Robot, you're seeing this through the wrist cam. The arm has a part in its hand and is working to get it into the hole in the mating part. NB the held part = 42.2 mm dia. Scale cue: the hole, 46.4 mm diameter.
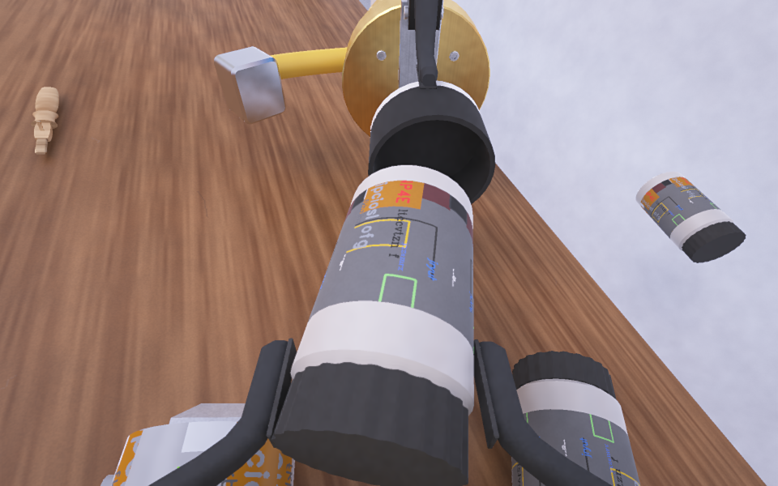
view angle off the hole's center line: 37.3°
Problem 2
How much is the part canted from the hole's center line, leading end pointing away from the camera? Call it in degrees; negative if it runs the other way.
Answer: +2.3
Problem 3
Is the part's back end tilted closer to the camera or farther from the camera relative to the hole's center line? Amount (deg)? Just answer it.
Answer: 2.3° closer
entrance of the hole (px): x=430, y=173
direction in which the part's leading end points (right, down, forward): [0.17, -0.70, 0.69]
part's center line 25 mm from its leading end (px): x=402, y=265
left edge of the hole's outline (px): x=373, y=180
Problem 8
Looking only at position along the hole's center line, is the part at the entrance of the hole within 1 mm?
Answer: no
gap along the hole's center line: 22 mm
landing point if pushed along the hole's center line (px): x=408, y=173
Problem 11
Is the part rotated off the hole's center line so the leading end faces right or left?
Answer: right
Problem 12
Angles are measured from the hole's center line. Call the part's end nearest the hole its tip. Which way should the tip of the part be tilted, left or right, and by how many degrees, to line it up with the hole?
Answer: Left, 9.1 degrees
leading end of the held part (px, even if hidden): x=411, y=211
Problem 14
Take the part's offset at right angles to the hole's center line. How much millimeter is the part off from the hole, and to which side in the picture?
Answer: 9 mm to the left
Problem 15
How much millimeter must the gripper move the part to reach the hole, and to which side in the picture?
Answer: 9 mm to the right
